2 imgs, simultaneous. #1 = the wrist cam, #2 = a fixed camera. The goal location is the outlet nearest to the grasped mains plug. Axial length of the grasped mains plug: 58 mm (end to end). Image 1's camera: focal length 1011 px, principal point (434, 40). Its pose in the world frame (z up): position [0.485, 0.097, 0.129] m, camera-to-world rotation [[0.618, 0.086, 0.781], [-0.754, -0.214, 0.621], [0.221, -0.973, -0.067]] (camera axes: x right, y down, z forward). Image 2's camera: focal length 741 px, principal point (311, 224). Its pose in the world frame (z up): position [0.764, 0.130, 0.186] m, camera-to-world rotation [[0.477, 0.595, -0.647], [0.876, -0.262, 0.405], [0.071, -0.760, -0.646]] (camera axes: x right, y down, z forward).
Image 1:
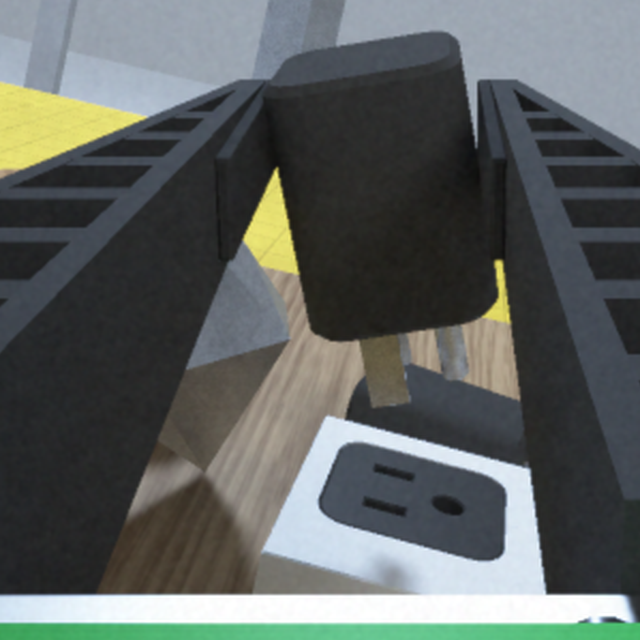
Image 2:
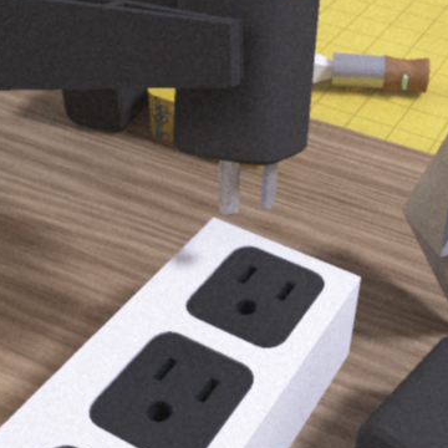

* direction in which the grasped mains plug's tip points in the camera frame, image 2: [-0.09, 0.95, 0.29]
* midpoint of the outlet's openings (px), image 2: (256, 293)
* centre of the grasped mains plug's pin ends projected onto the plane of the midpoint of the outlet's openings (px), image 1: (391, 515)
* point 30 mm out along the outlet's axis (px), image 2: (259, 211)
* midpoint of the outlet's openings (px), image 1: (416, 496)
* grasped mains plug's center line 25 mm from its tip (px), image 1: (397, 245)
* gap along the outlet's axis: 24.7 mm

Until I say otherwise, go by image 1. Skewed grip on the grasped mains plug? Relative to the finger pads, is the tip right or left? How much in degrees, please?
right, 9.5°

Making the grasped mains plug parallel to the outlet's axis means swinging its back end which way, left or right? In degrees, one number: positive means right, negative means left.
21.3

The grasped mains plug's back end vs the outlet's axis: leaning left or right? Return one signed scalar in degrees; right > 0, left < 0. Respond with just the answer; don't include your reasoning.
-21.3
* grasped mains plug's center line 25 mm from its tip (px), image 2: (243, 114)
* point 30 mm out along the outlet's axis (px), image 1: (453, 339)

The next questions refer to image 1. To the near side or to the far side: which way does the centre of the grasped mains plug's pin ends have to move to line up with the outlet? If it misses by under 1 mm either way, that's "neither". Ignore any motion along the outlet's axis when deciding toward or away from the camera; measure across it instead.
far side

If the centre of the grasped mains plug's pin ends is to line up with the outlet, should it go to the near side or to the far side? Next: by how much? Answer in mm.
far side, 8.6 mm

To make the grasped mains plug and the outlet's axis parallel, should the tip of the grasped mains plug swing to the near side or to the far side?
near side

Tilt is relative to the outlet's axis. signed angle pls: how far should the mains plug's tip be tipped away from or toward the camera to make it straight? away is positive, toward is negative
-9.9°
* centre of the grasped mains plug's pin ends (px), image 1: (422, 380)

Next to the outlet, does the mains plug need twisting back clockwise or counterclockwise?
clockwise
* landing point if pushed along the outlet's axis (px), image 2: (237, 274)
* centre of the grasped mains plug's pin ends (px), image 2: (238, 208)
